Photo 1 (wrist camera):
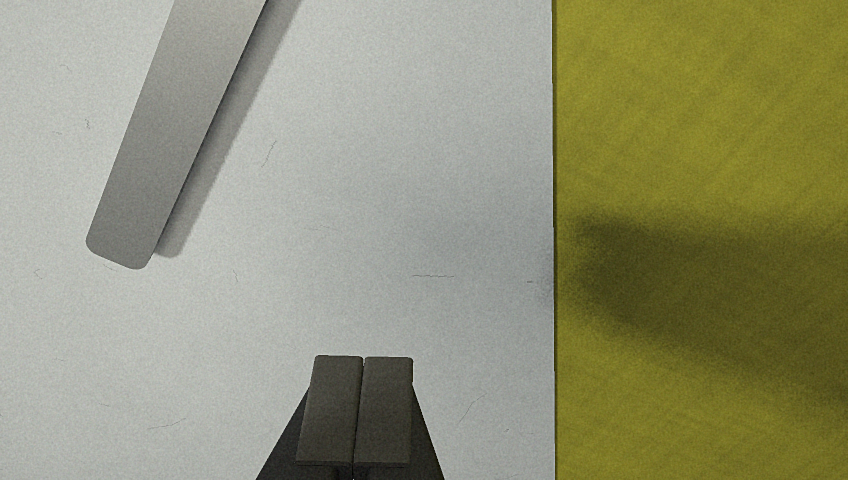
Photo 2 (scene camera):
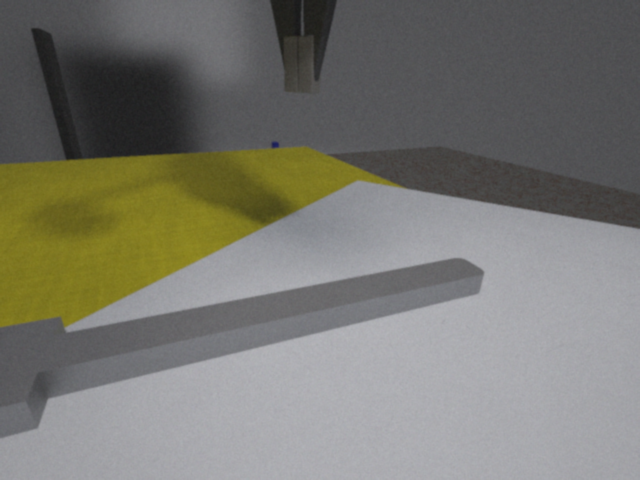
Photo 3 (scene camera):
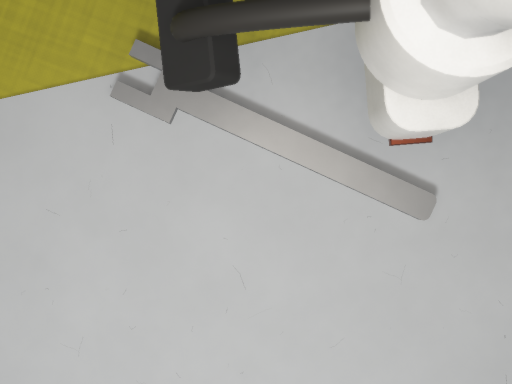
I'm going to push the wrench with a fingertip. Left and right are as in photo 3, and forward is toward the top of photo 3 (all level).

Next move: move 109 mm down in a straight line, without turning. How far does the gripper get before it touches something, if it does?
About 99 mm
